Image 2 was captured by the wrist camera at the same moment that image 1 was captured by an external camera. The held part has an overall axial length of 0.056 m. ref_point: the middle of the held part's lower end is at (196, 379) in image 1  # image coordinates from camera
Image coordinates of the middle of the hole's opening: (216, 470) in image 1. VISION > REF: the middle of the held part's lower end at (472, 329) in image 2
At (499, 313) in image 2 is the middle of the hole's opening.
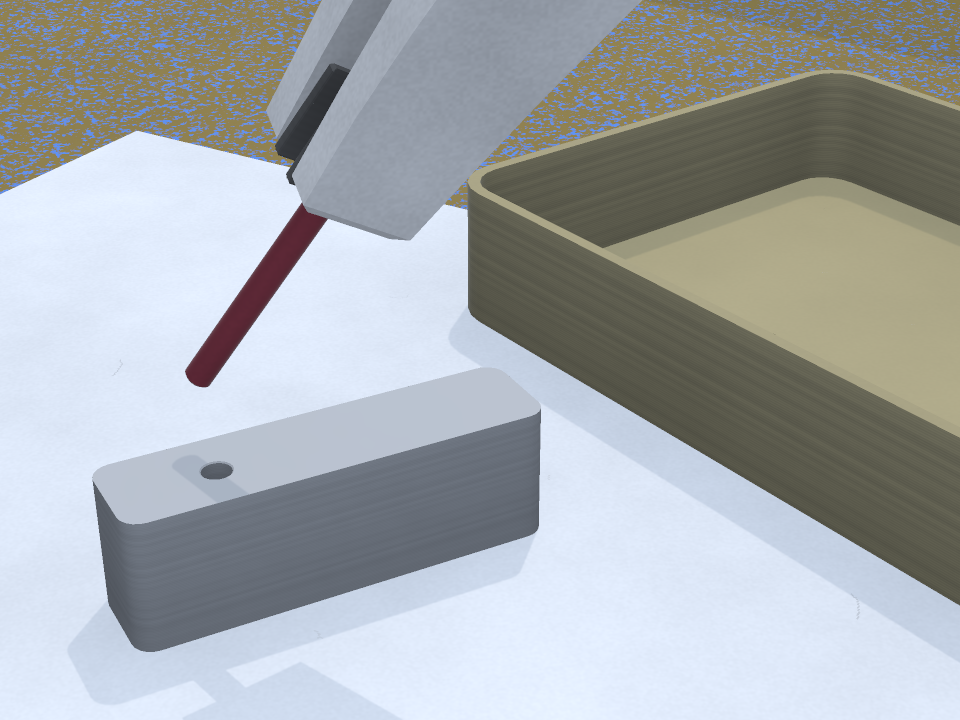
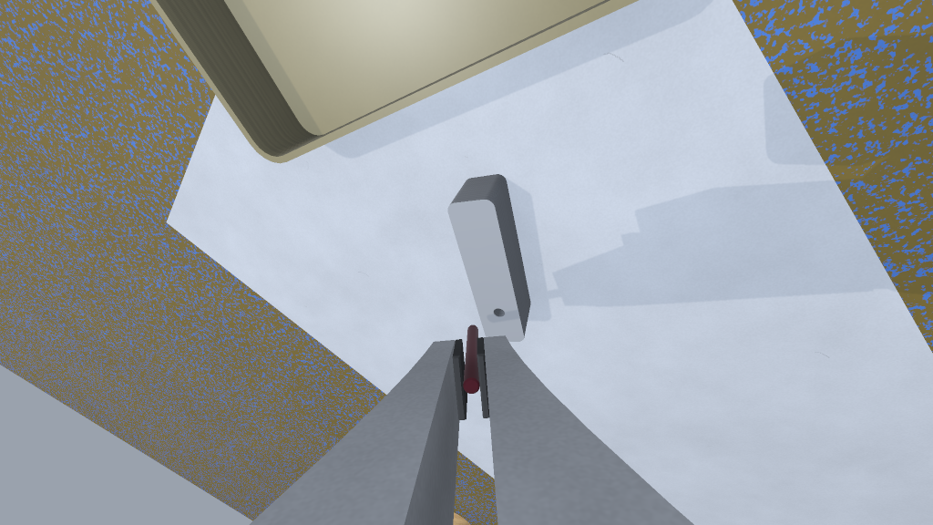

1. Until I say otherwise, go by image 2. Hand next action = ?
Tilt the held part's tail end 6 degrees to the left and 34 degrees further from the camera, pivoting on its tip. Move the held part 8 mm to the right and 3 mm nearer to the camera. Then push it straight in.
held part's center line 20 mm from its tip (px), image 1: (261, 286)
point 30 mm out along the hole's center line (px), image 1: (201, 294)
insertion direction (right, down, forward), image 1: [0.00, 0.88, 0.48]
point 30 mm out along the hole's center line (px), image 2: (483, 368)
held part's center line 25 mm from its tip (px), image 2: (472, 348)
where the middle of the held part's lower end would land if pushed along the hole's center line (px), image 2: (479, 311)
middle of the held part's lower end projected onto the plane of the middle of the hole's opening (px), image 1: (202, 442)
